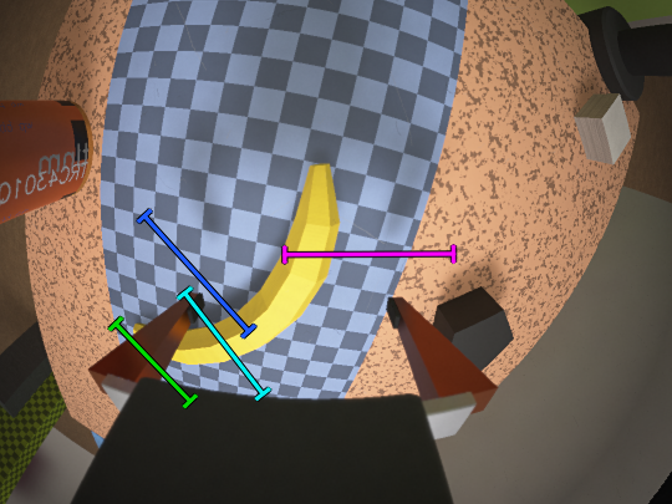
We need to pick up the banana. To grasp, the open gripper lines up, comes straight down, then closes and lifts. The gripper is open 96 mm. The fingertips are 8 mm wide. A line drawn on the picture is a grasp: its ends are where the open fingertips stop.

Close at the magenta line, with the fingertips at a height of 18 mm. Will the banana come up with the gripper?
No.
